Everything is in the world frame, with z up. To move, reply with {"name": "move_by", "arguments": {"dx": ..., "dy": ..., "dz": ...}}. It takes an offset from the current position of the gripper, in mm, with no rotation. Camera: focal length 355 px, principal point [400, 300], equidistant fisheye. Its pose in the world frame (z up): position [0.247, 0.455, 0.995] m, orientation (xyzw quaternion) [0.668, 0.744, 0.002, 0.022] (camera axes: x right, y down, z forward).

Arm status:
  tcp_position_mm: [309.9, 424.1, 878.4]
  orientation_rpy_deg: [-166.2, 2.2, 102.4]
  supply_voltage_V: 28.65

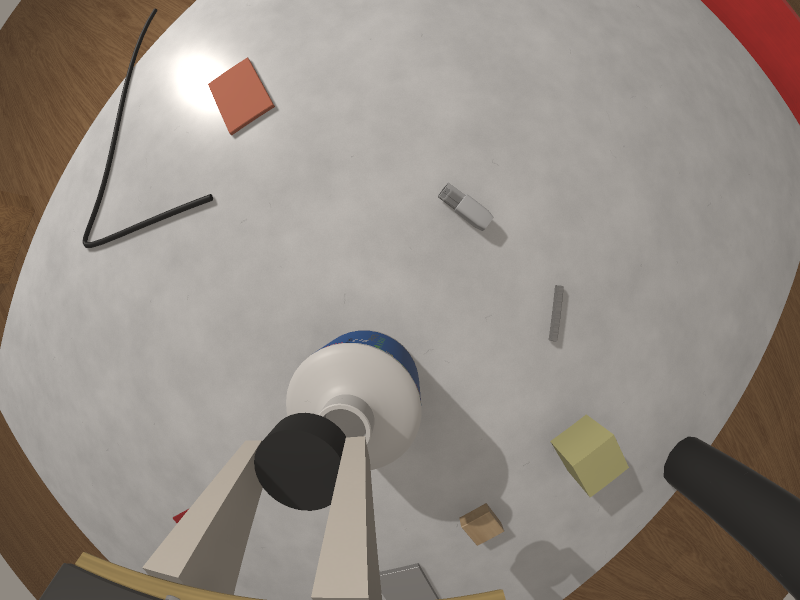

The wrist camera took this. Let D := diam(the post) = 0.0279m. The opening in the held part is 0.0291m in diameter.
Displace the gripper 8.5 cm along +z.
{"name": "move_by", "arguments": {"dx": 0.0, "dy": 0.0, "dz": 85.0}}
